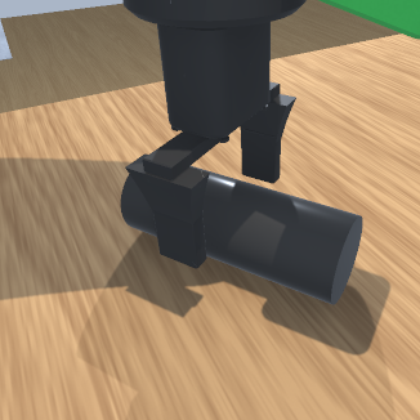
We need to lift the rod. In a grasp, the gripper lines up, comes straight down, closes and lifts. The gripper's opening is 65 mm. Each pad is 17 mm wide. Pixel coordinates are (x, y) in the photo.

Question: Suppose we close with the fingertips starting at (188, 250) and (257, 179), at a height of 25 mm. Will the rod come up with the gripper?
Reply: Yes.
